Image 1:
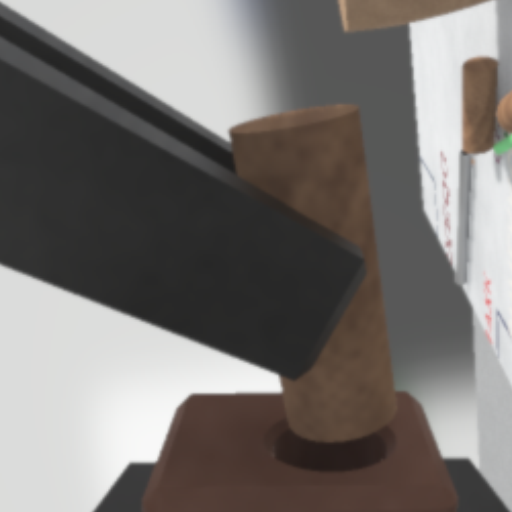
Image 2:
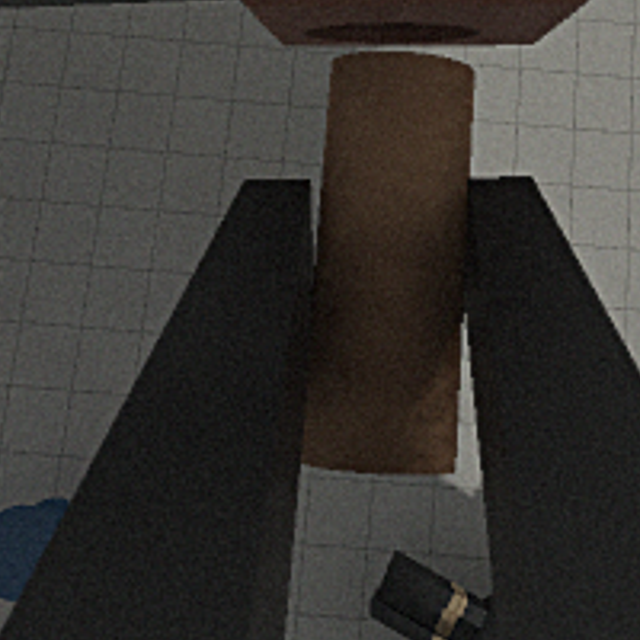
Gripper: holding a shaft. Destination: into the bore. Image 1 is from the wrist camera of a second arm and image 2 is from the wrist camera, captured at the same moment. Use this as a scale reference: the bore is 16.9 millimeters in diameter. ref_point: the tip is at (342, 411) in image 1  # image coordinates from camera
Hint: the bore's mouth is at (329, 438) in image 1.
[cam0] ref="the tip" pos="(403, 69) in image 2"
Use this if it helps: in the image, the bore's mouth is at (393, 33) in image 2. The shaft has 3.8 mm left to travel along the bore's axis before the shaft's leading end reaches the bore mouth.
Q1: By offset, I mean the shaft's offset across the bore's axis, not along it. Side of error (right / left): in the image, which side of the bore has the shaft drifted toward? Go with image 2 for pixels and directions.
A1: Right

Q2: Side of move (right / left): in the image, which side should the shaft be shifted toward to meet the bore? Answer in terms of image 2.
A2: Left

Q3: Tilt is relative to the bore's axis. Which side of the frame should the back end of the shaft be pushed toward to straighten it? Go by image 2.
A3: Right

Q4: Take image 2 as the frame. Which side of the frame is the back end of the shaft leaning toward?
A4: Left

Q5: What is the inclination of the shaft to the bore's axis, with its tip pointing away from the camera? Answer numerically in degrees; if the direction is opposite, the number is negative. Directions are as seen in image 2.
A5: 9

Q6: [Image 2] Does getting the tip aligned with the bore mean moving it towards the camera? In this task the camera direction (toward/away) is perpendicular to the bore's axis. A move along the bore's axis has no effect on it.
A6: Yes

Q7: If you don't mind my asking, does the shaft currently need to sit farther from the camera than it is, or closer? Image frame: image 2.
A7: closer
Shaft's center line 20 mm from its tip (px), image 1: (320, 283)
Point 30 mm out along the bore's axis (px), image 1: (331, 235)
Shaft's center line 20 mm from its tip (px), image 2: (391, 251)
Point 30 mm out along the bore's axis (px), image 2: (394, 311)
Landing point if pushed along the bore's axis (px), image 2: (402, 35)
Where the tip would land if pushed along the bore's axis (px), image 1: (341, 435)
